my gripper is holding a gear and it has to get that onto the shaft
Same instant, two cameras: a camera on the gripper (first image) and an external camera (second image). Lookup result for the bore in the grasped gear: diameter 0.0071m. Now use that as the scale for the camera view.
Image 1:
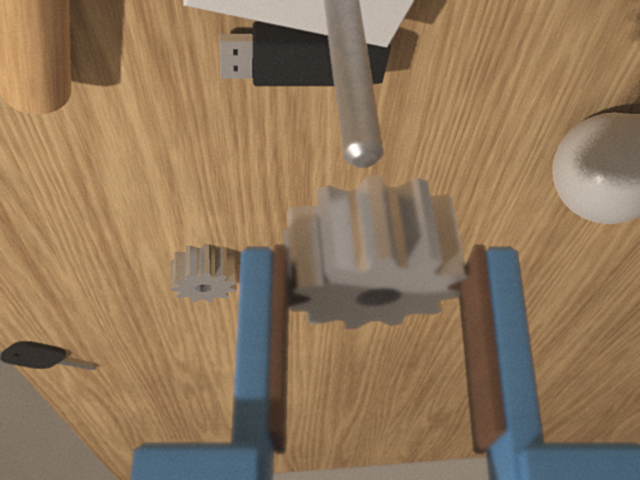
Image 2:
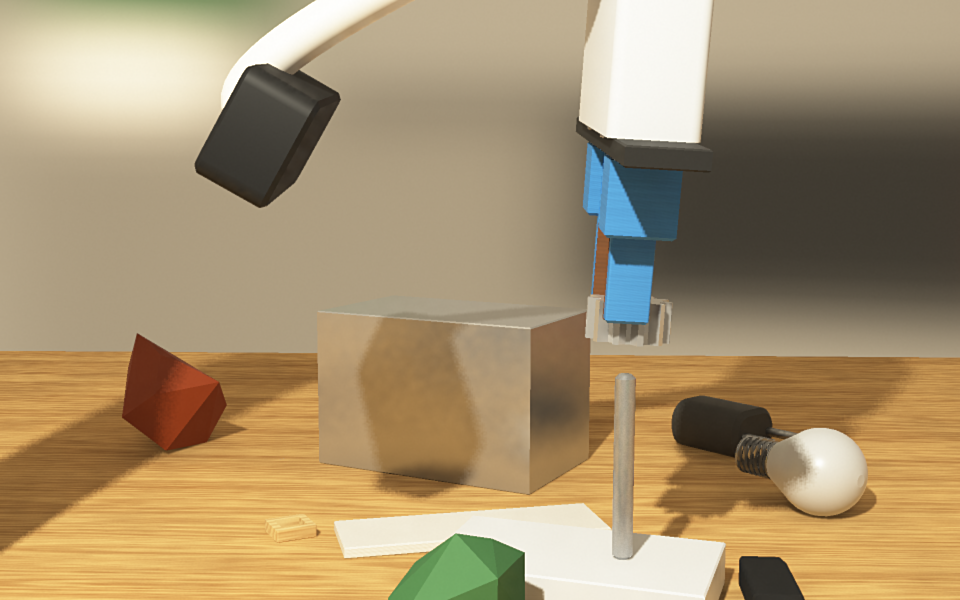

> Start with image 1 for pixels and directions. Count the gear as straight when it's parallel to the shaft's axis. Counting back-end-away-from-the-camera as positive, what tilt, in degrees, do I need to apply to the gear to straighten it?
-3 degrees

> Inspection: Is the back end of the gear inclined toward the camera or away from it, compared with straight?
The back end is inclined 3° away from the camera.

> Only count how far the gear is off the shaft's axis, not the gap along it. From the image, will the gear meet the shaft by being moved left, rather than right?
No
